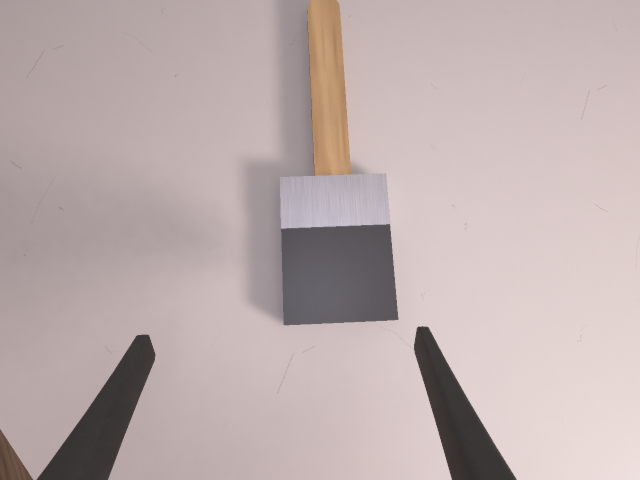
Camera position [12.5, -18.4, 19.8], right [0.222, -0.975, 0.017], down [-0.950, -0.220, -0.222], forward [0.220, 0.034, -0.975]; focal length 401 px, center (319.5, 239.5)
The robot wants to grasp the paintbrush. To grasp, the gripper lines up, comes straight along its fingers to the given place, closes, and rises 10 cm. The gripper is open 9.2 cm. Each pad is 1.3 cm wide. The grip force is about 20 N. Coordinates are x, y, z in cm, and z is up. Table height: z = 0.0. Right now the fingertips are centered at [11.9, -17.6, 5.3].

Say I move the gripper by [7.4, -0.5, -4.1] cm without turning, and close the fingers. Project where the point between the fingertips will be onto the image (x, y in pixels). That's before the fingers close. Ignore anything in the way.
[335, 190]

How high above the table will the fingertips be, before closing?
1.2 cm

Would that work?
Yes.

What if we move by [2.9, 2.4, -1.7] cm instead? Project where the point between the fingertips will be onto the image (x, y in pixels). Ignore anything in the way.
[248, 255]

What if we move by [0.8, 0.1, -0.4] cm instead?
[288, 317]

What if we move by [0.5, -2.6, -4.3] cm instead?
[349, 340]

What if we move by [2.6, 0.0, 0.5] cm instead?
[301, 267]
